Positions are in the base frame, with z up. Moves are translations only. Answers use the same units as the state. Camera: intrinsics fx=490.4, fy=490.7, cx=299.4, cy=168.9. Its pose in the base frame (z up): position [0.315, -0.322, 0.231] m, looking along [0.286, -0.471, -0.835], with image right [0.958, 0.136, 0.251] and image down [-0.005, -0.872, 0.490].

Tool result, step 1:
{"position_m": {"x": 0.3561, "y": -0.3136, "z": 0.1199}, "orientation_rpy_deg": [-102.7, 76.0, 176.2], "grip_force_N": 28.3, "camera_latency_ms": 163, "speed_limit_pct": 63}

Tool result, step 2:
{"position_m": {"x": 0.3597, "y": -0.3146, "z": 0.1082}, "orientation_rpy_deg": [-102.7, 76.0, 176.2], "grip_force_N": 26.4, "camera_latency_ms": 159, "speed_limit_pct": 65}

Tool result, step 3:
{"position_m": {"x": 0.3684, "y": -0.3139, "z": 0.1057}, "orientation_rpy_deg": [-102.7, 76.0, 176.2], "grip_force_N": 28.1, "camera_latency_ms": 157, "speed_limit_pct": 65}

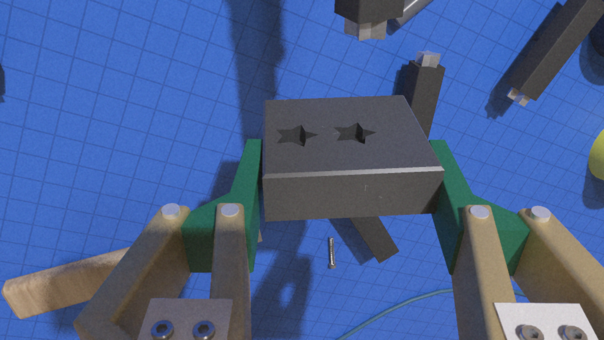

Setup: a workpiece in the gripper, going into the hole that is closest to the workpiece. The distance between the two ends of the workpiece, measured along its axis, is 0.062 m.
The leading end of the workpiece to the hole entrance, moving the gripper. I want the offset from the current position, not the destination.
{"x": 0.0028, "y": -0.0305, "z": -0.0011}
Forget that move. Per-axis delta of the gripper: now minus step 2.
{"x": 0.0087, "y": 0.0007, "z": -0.0025}
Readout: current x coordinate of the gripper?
0.3684
